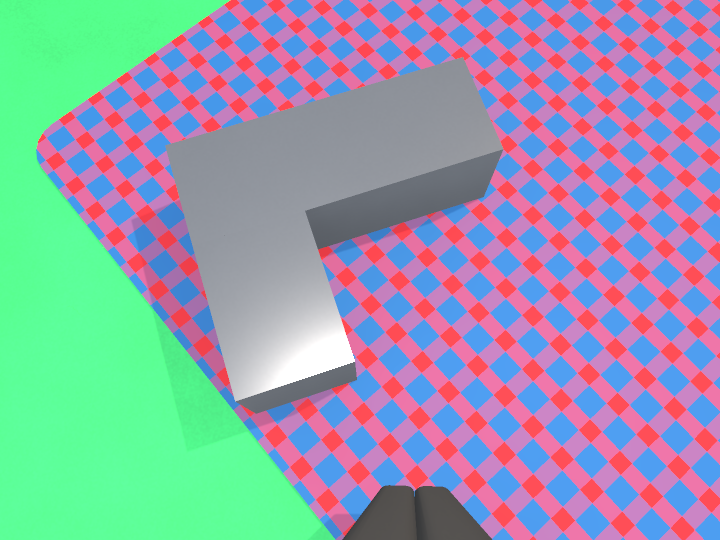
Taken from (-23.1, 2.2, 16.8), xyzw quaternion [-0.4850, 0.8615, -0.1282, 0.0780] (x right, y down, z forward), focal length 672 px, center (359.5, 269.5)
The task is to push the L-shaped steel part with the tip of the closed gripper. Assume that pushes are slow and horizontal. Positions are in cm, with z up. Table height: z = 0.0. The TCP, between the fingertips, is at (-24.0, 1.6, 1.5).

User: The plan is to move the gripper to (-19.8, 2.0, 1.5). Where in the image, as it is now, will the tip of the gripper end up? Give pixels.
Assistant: (301, 346)

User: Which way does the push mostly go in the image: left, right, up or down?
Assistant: up

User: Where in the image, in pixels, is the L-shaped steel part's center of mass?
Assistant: (318, 218)

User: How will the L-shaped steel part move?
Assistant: It slides, and turns clockwise by about 10° (seen from above).
